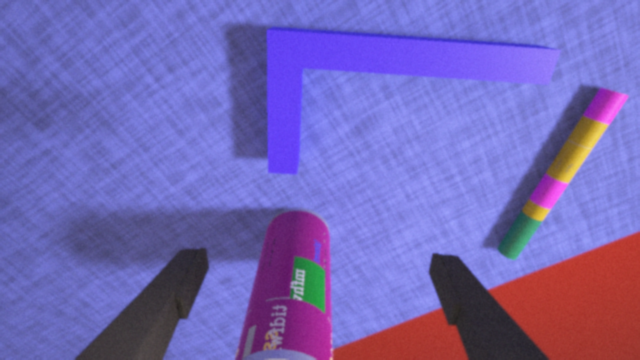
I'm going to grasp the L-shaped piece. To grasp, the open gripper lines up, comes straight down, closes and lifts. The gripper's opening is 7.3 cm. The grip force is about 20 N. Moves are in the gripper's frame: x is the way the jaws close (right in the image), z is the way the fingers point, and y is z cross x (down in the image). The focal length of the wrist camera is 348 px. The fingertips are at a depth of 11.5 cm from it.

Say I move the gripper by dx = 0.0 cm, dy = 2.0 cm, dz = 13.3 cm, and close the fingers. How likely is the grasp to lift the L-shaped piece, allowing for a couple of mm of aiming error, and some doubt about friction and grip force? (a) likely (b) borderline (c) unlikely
b
